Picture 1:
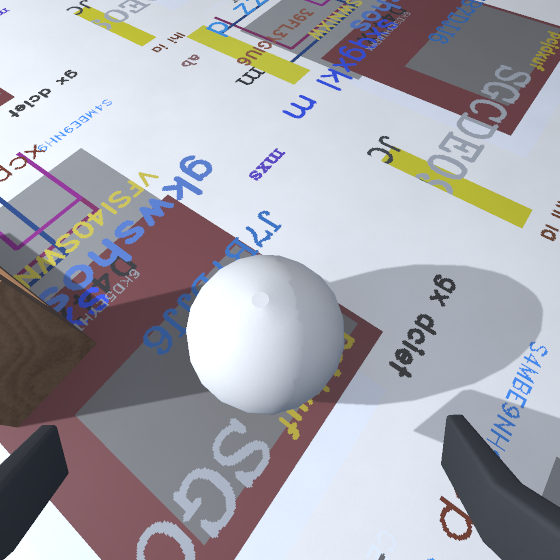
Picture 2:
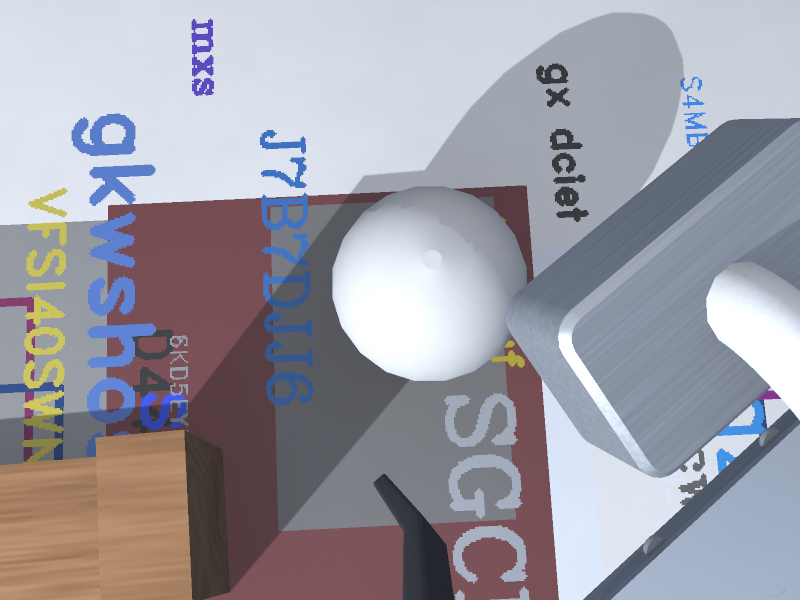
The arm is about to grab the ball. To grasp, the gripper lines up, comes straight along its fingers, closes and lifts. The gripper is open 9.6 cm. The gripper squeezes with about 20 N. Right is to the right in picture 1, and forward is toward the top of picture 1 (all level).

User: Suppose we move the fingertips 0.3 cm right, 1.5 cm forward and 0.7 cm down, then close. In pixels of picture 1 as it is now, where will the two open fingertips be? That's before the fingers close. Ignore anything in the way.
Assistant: (102, 394) and (434, 386)

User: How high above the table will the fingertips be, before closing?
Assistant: 5.7 cm

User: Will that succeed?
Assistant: No.
